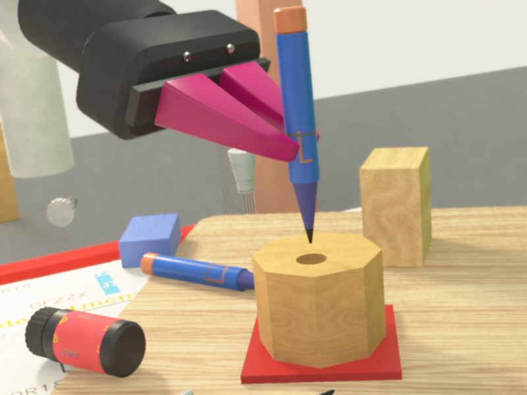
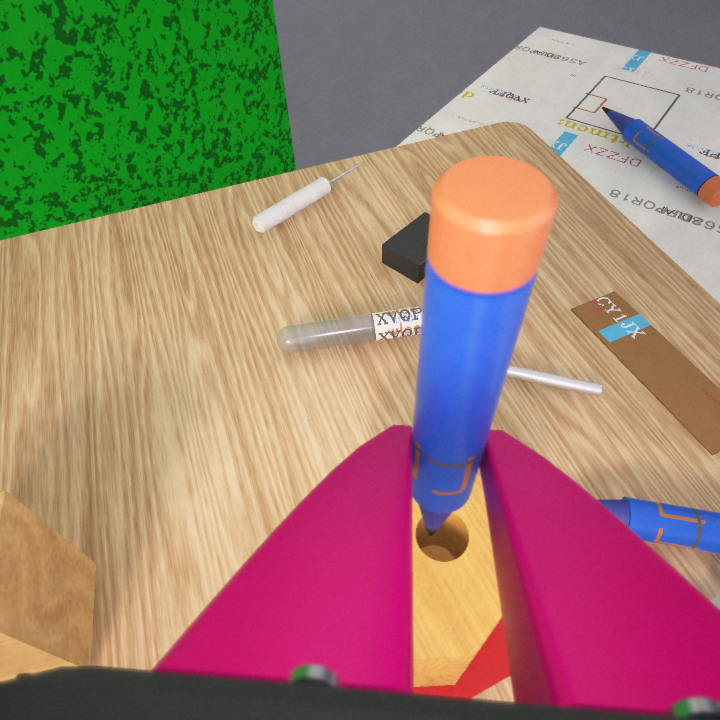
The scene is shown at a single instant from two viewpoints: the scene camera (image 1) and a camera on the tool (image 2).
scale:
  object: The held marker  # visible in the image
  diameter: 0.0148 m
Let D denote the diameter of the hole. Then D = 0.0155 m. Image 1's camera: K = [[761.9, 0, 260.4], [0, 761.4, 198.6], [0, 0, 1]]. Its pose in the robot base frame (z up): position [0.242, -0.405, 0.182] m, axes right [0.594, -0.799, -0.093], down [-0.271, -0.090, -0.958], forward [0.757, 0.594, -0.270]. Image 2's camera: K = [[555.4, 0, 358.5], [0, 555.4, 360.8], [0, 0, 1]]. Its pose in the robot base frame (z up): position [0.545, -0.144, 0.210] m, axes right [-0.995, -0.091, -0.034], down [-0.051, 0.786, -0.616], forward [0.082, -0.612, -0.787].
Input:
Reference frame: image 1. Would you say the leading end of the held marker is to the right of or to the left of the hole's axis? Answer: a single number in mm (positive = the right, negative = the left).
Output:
0.2

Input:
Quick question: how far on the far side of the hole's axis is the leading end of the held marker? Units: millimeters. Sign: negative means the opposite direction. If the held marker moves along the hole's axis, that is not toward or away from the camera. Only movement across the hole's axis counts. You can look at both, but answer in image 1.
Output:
4.4

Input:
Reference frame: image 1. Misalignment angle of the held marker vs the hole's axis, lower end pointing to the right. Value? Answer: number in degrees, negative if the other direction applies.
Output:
1
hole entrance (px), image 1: (311, 259)
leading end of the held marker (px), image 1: (310, 243)
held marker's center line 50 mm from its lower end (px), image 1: (301, 144)
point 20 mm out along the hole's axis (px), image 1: (308, 220)
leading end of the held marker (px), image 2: (430, 533)
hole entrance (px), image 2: (442, 535)
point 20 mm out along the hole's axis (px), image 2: (448, 506)
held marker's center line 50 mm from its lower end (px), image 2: (446, 446)
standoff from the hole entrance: 6.7 mm
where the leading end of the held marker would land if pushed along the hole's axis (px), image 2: (429, 542)
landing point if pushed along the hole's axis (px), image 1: (311, 255)
